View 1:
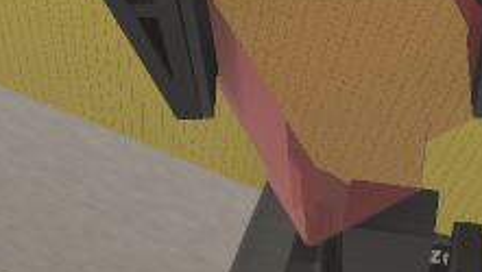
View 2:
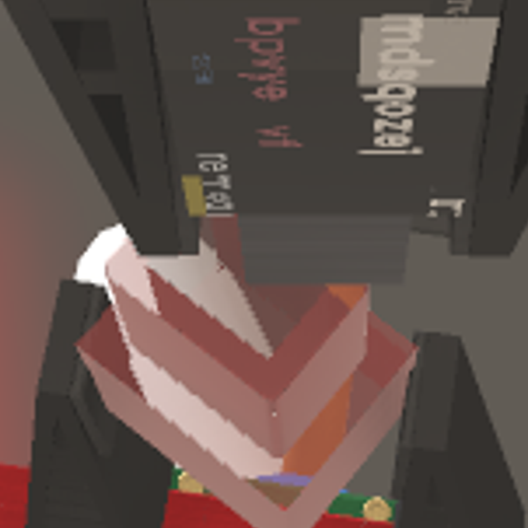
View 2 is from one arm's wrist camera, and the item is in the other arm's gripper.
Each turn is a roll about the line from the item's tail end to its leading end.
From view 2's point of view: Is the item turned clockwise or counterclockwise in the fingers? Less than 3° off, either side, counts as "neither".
Clockwise
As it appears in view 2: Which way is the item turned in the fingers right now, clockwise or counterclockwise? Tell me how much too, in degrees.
Clockwise, 30°
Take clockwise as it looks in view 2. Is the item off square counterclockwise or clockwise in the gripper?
Clockwise
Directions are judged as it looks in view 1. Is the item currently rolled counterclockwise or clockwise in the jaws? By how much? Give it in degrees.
Counterclockwise, 30°
